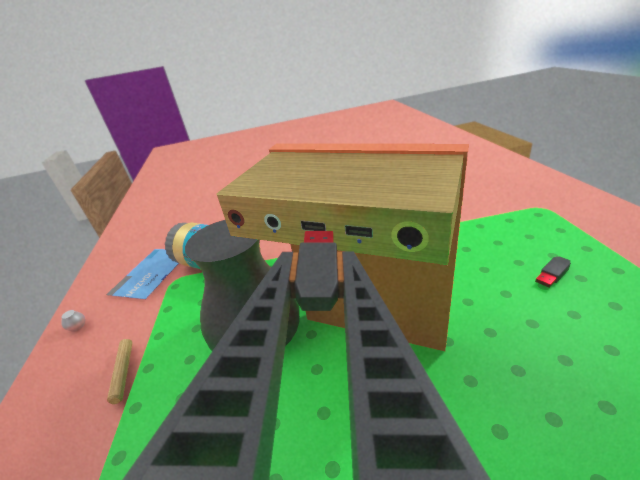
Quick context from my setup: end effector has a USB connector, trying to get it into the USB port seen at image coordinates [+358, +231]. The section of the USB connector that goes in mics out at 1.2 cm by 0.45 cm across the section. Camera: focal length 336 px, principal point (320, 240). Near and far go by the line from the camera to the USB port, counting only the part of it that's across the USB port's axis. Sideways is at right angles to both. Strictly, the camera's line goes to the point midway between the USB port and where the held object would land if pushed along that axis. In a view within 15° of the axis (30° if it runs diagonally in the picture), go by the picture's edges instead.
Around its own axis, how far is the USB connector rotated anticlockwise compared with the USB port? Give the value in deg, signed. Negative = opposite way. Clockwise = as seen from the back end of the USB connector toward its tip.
-7
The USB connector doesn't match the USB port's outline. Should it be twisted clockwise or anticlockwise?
anticlockwise
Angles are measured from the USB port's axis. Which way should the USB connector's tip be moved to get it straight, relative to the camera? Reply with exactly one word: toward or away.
toward
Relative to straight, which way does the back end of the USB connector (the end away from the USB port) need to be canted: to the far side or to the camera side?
Far side
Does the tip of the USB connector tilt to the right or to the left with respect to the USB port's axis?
Left
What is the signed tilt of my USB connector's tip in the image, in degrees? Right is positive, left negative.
-17°
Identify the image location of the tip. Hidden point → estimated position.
(319, 235)
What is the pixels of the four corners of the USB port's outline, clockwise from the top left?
(345, 225), (371, 228), (372, 237), (346, 234)
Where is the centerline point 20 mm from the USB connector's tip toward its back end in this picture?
(317, 263)
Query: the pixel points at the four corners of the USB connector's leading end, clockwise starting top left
(304, 230), (333, 230), (333, 239), (305, 239)
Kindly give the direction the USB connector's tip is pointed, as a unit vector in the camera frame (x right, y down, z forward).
[0.02, -0.54, 0.84]
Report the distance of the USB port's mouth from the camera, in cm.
15.1 cm
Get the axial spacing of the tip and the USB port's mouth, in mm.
13.1
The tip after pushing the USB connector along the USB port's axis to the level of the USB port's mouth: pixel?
(330, 219)
